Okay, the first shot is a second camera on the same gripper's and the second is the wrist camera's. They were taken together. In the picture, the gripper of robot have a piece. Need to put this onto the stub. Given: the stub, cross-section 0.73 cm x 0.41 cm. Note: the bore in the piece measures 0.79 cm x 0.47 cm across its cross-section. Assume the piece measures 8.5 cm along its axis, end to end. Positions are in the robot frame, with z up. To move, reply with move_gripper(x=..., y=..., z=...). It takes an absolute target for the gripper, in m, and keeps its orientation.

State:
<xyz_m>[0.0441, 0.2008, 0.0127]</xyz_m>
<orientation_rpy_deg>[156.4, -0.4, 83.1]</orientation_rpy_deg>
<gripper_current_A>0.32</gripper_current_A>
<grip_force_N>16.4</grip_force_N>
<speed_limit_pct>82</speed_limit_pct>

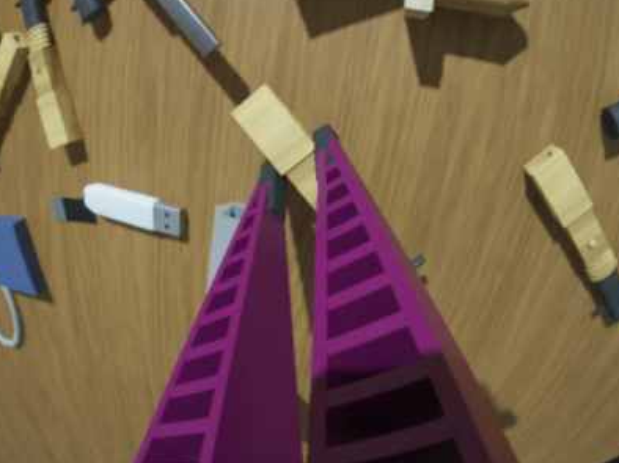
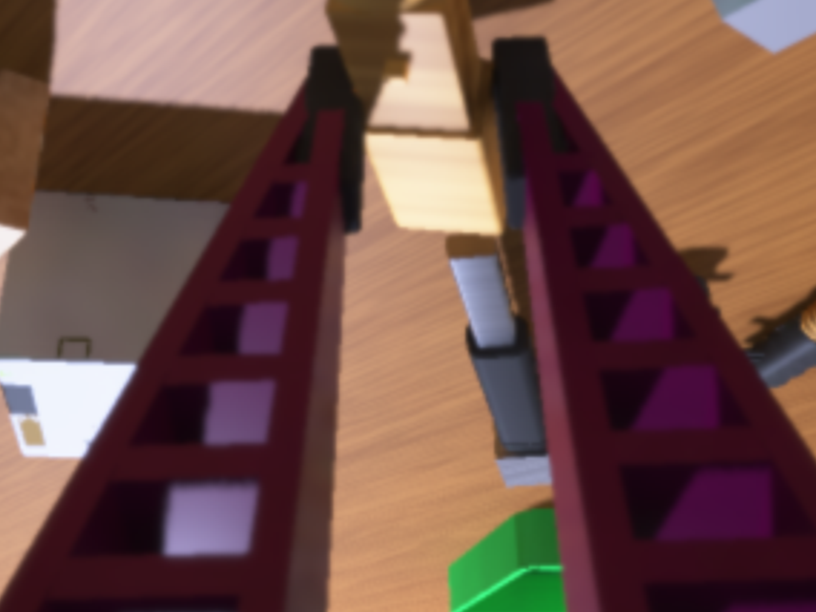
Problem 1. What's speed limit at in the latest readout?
82%
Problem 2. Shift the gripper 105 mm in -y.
move_gripper(x=0.0441, y=0.0958, z=0.0127)
